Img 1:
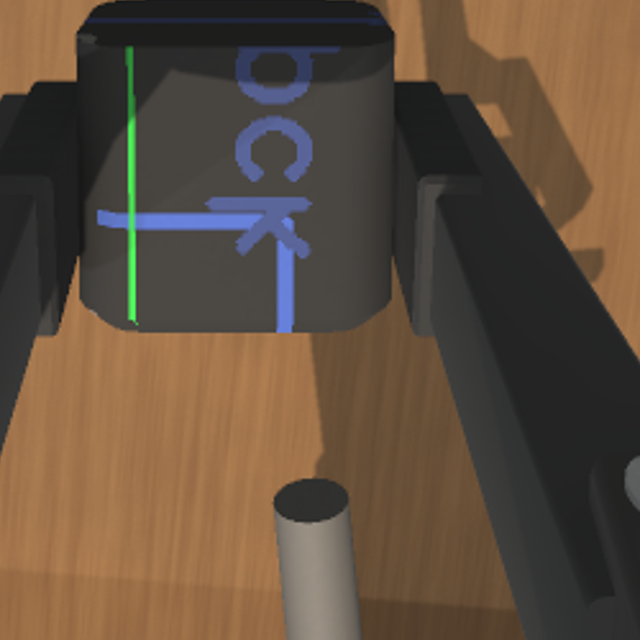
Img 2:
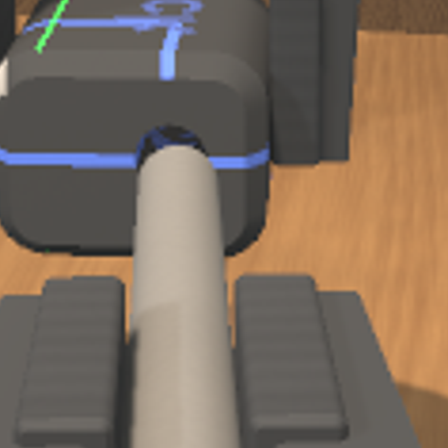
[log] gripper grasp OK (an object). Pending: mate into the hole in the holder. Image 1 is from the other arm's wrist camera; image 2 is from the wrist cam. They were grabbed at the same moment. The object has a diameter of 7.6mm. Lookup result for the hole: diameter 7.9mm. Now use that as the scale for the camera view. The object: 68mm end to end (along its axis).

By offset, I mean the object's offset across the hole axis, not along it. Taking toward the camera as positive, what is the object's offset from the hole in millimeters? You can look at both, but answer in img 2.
6 mm

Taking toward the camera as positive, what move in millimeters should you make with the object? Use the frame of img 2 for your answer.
-6 mm

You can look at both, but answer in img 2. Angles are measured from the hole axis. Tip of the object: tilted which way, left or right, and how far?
4° to the left

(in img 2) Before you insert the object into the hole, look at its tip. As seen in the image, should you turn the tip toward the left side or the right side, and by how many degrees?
The right side, 4 degrees

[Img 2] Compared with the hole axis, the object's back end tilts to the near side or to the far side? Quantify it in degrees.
near side, 6°

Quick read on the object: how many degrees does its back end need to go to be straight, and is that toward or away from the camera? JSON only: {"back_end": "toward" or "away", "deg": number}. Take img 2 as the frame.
{"back_end": "away", "deg": 6}

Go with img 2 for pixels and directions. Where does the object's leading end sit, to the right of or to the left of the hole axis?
right

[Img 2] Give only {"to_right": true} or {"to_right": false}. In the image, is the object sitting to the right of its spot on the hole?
{"to_right": true}
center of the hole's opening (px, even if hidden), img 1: (282, 287)
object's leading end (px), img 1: (310, 499)
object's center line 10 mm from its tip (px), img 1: (320, 597)
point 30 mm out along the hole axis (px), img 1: (281, 557)
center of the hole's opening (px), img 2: (170, 159)
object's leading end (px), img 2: (178, 183)
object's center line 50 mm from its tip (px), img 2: (181, 441)
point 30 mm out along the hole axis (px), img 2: (139, 288)
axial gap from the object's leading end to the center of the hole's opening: 19 mm
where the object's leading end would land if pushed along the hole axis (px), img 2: (194, 110)
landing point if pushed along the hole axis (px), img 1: (312, 314)
